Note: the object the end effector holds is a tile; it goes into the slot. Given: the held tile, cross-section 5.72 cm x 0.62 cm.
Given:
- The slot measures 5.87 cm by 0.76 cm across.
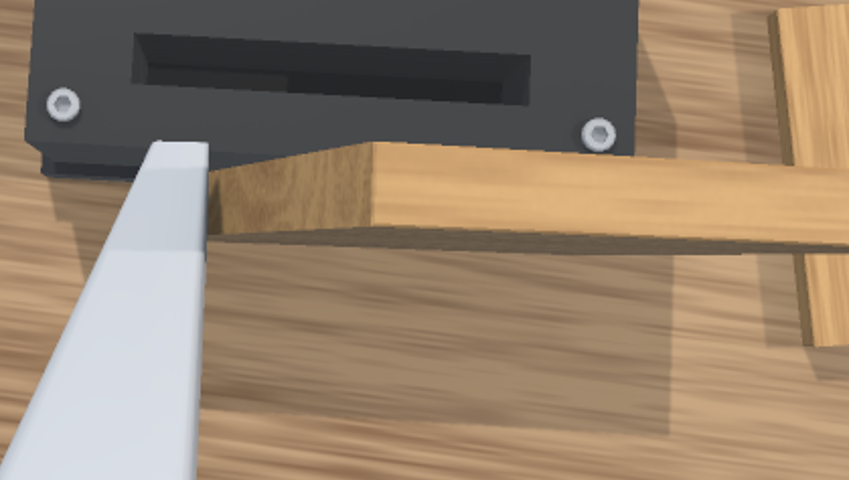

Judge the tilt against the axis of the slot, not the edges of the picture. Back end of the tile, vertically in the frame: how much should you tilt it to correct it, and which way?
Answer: 2°, up

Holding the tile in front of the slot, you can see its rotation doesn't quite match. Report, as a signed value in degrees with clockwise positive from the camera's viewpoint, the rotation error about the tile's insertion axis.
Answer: -2 degrees

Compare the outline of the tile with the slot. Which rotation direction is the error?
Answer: Counterclockwise

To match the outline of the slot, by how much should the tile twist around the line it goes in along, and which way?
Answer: Clockwise, 2°.

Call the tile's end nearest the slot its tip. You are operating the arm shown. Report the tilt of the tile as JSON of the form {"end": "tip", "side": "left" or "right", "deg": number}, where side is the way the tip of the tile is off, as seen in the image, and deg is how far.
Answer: {"end": "tip", "side": "left", "deg": 18}

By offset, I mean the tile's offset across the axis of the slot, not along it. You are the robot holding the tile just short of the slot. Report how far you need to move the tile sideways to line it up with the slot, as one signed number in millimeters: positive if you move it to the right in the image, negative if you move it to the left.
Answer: -2.3 mm

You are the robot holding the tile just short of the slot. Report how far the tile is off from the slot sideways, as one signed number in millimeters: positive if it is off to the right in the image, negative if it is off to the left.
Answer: +2.3 mm

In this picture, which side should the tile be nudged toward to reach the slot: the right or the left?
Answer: It should be nudged toward the left.

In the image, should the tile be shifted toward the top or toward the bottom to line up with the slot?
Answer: Toward the top

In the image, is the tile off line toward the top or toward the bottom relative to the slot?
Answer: Toward the bottom

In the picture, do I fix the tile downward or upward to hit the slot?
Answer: Fix it upward in the picture.
